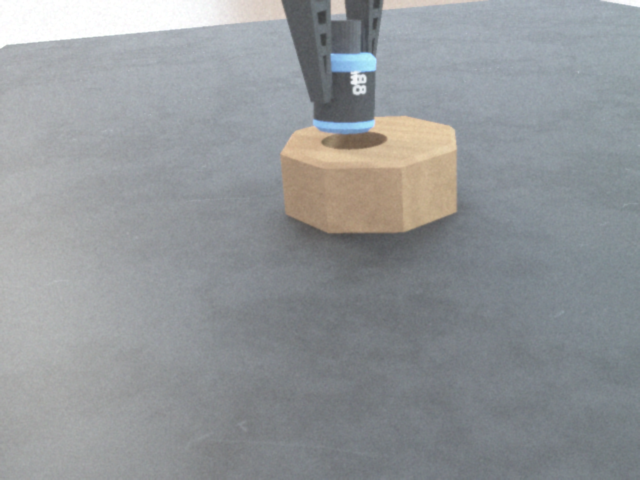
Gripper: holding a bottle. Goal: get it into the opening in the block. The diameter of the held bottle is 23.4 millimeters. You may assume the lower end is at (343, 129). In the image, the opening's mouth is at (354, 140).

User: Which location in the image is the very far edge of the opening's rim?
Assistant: (353, 131)

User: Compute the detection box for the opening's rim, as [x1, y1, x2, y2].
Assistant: [321, 131, 387, 149]

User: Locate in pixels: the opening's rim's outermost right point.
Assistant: (387, 138)

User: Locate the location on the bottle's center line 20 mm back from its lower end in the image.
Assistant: (344, 77)

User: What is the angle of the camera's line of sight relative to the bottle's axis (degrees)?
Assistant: 81

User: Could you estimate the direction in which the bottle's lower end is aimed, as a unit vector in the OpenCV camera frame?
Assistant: [0.00, 0.96, 0.29]

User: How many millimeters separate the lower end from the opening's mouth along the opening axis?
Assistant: 4.1 mm

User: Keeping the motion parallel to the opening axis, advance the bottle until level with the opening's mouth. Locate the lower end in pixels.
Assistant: (344, 140)

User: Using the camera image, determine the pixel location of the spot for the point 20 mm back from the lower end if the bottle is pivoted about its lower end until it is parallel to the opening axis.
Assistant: (340, 77)

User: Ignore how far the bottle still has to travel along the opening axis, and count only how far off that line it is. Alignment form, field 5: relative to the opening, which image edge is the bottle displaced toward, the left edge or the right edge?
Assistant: Left edge

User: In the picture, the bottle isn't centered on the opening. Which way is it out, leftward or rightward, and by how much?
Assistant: Leftward, 3.9 mm

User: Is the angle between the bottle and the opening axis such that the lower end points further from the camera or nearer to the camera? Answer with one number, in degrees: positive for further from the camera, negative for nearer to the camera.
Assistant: -6

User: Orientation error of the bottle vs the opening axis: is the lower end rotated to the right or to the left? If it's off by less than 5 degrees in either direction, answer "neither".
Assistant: neither

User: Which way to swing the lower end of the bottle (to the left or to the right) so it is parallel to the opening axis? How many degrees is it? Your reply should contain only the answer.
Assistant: 4 degrees right
